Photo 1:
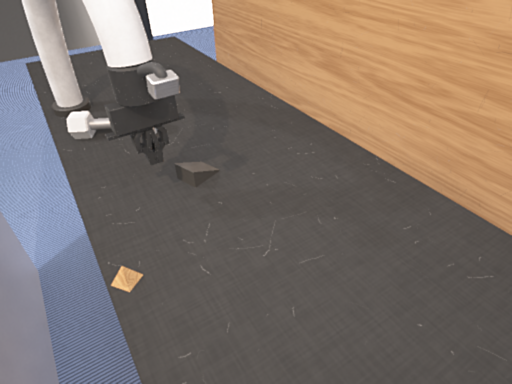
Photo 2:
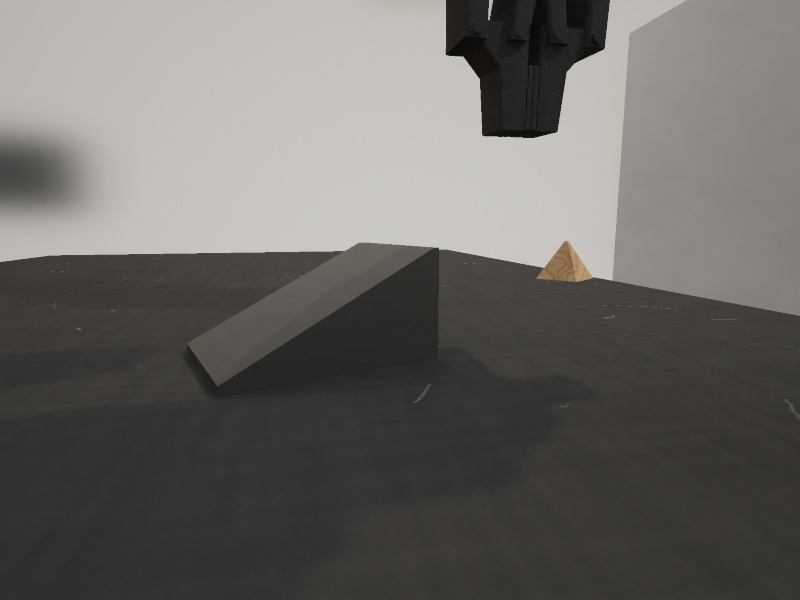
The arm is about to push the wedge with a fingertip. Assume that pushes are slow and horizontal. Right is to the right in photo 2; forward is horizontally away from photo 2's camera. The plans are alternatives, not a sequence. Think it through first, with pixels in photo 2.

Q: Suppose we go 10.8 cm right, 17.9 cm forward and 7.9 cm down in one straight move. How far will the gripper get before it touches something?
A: Path of the gripper's tip: [518, 134] to [597, 282]
Height above the table: 7.4 cm to -0.5 cm
After 18.1 cm, a finger hits the wooden pyramid at [572, 265].
Answer: About 18.1 cm

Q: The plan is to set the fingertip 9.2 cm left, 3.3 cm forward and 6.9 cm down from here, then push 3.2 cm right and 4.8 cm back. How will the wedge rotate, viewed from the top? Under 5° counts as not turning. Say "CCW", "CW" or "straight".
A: Center of mass: [335, 315]
Path: [298, 302] to [357, 323]
Looking along the push, its line passes 1.5 cm left of the center of mass.
Pushing on the left turns it clockwise.
Answer: CW

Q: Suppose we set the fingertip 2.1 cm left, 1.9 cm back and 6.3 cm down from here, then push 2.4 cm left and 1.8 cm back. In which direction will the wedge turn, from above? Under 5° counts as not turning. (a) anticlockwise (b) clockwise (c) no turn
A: Center of mass: [335, 315]
Path: [464, 311] to [398, 321]
Looking along the push, its line passes 1.5 cm left of the center of mass.
Pushing on the left turns it clockwise.
Answer: b
